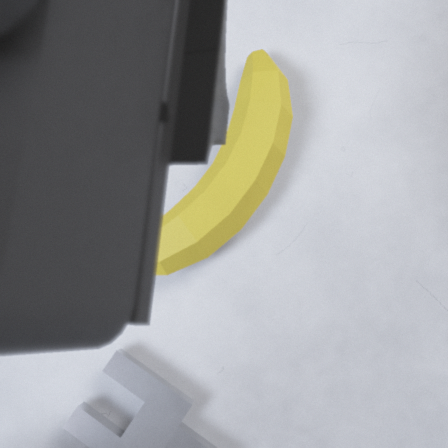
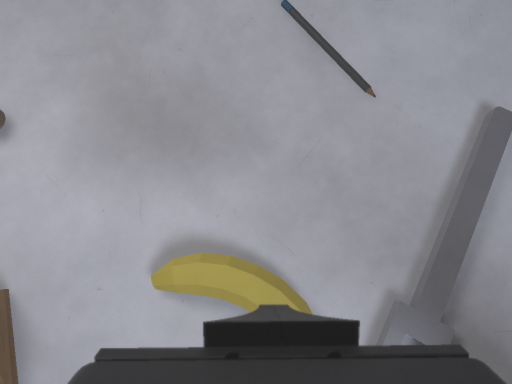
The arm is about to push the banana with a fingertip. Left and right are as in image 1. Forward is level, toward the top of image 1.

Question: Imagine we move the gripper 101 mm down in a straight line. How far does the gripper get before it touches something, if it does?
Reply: About 95 mm
